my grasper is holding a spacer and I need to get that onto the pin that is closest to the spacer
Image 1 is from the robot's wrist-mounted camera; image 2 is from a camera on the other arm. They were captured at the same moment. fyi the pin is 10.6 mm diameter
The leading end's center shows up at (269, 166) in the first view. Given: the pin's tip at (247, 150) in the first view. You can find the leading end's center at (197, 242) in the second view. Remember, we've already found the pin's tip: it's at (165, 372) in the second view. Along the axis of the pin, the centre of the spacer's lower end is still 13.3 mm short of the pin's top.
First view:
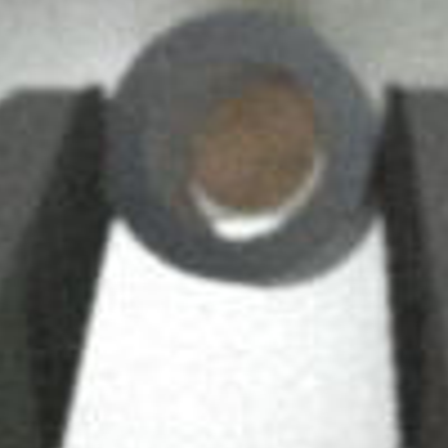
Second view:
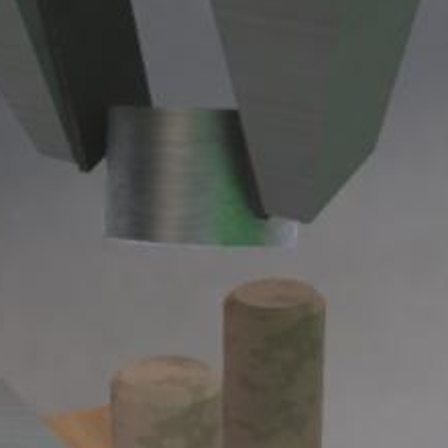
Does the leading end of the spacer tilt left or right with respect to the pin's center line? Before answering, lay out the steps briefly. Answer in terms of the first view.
Leading end at (269, 166)
10 mm back along its center line: (239, 148)
If it were straight, that would be at (253, 191)
The difference has a component of 14.5 px left
At about 15.77 px/mm, that's 14.5 / 15.77 = 0.9 mm
Its back end leans asin(0.9 / 10) = 5° that way, so its leading end points right
Final answer: Right

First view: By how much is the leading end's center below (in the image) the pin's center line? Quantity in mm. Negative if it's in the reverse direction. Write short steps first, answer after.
Leading end at (269, 166), pin at (247, 150)
Gap along the axis ≈ 13.3 mm
Pushed straight on, it lands at (286, 139)
Its miss has a component of 11.1 px up in the image
Scale that way ≈ 12.59 px/mm
Offset = 11.1 / 12.59 = 0.9 mm
Final answer: -0.9

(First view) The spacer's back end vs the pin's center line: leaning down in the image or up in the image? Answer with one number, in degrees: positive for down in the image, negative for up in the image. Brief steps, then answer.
Leading end at (269, 166)
10 mm back along its center line: (239, 148)
If it were straight, that would be at (253, 191)
The difference has a component of 41.4 px up in the image
At about 15.67 px/mm, that's 41.4 / 15.67 = 2.6 mm
Its back end leans asin(2.6 / 10) = 15° that way, so its leading end points down in the image
Final answer: -15
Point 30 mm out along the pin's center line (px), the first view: (187, 224)
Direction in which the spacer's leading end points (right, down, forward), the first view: [0.16, 0.13, 0.98]
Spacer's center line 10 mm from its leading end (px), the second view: (205, 129)
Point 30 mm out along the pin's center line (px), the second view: (160, 55)
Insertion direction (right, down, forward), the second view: [0.08, 0.90, 0.43]
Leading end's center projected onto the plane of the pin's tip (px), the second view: (198, 376)

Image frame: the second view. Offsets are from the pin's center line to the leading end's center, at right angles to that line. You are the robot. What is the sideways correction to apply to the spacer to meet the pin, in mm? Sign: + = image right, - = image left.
-3.1 mm

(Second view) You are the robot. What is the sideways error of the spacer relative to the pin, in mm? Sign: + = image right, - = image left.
+3.1 mm
